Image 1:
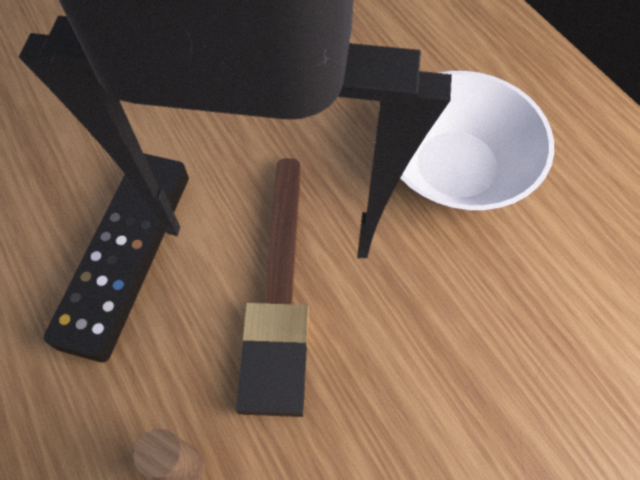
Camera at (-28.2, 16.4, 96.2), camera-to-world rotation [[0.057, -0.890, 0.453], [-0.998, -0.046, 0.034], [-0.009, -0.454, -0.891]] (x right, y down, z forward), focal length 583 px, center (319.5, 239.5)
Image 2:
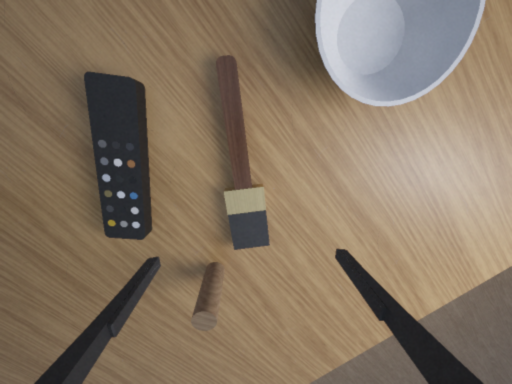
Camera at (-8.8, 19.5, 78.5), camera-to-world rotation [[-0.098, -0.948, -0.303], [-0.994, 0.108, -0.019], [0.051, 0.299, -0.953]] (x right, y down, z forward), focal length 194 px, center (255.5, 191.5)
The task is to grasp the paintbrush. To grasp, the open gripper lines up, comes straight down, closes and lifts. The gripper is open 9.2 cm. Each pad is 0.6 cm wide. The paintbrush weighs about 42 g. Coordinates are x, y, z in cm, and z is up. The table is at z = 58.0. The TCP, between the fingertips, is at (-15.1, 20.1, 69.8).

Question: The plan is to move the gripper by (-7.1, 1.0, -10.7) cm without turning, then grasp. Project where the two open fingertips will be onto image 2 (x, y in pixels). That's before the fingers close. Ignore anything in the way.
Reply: (206, 254) and (285, 250)

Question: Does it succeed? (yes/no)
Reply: no

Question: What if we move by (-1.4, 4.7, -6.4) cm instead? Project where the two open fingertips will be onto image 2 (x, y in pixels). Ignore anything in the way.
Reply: (140, 232) and (248, 228)

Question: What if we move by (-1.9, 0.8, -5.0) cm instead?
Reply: (182, 241) and (297, 236)

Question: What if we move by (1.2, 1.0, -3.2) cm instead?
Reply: (160, 216) and (299, 211)

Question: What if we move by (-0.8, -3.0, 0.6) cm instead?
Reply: (218, 275) and (396, 266)

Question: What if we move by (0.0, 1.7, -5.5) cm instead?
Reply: (168, 218) and (284, 214)

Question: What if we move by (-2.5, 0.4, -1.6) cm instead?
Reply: (174, 278) and (317, 271)

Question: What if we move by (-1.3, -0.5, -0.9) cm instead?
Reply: (181, 268) and (336, 261)
